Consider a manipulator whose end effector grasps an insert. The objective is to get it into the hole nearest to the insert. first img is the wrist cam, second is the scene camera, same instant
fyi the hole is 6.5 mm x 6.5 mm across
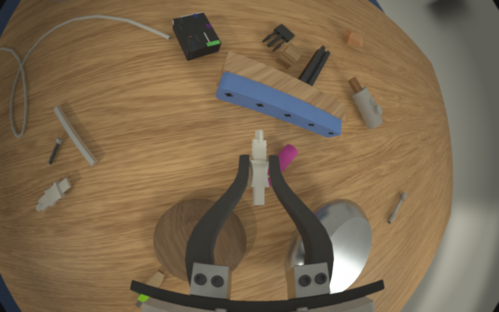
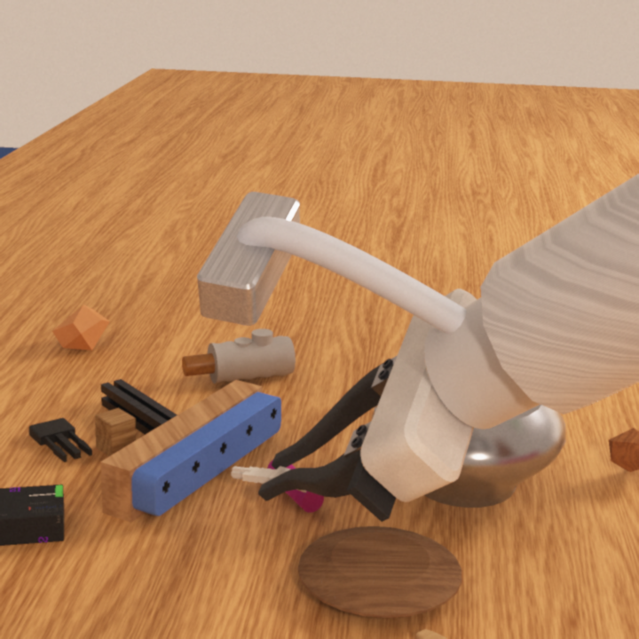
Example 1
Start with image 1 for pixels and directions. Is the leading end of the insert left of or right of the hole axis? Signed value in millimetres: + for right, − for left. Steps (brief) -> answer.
Tip at [259, 130], hole at [259, 105]
Gap along the axis ≈ 22.3 mm
Pushed straight in, it lands at [264, 105]
Its miss has a component of 4.3 px right
Scale that way ≈ 1.19 px/mm
Offset = 4.3 / 1.19 = 3.6 mm
Final answer: 3.6
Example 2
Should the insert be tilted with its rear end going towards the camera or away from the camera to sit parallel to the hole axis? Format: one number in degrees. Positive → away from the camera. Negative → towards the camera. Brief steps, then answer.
If it were straight, the insert would be seen about 73° from end-on
It's seen about 72° from end-on
Its rear end leans 73 - 72 = 1° towards the camera, so its tip points away from the camera
Final answer: 1
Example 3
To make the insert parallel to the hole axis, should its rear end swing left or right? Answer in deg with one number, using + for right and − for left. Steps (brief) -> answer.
Tip at [259, 130]
50 mm back along its center line: [258, 194]
If it were straight, that would be at [247, 192]
The difference has a component of 11.5 px right
At about 1.31 px/mm, that's 11.5 / 1.31 = 8.8 mm
Its rear end leans asin(8.8 / 50) = 10° that way, so its tip points left
Final answer: -10
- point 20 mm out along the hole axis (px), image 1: [255, 127]
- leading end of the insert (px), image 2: [233, 472]
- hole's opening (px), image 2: [195, 466]
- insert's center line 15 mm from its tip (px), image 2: [258, 475]
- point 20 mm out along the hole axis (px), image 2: [226, 475]
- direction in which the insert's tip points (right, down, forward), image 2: [-0.94, -0.06, 0.35]
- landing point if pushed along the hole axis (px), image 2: [199, 462]
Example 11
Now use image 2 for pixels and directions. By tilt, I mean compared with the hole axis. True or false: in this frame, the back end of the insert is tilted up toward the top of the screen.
True
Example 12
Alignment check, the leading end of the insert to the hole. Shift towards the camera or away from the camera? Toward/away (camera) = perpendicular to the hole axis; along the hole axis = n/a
towards
